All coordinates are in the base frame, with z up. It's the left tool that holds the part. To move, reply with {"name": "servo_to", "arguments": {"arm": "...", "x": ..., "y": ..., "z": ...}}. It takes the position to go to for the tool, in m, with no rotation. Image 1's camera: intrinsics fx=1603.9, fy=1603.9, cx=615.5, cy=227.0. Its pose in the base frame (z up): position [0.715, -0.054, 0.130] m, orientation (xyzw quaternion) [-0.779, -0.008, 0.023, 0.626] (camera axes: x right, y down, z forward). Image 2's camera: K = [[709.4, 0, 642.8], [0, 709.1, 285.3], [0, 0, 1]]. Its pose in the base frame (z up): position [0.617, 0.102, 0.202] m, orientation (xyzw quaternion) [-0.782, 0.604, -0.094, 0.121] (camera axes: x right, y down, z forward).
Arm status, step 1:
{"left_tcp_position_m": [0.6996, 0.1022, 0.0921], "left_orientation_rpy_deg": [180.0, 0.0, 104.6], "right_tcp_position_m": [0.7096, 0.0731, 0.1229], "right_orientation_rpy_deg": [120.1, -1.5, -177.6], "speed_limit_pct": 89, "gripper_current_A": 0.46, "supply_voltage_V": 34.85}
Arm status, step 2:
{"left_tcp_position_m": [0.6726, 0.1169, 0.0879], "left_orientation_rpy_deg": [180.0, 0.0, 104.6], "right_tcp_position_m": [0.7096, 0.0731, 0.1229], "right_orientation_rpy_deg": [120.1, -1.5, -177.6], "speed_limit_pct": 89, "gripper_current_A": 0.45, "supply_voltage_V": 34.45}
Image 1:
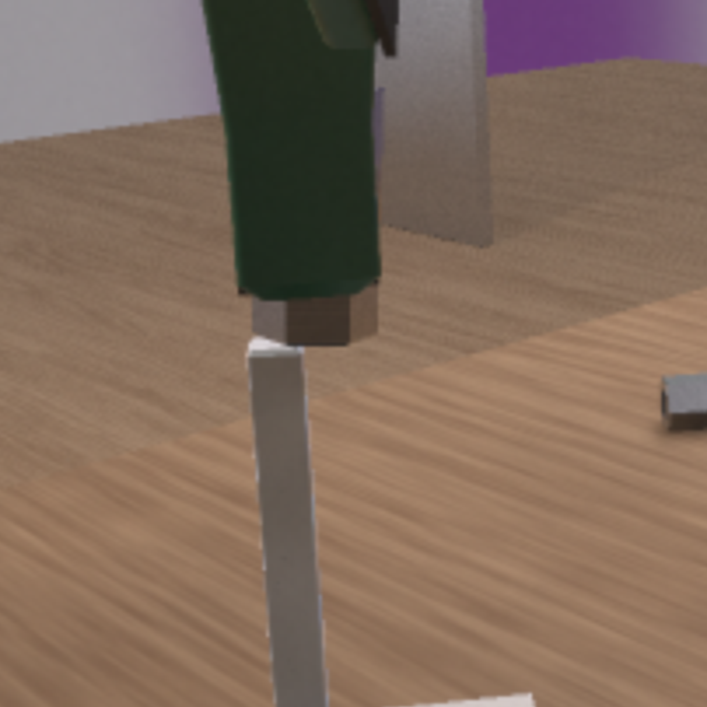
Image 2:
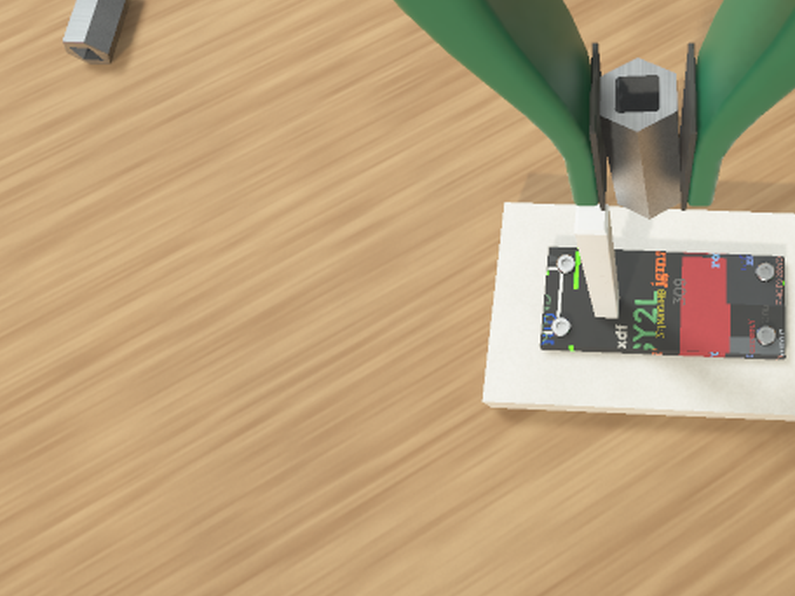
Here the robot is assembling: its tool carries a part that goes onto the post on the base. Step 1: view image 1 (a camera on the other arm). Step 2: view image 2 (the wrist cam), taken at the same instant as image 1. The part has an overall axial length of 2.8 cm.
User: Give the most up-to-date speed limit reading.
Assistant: 89%
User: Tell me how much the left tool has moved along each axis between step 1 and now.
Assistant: [-0.0270, 0.0147, -0.0042]
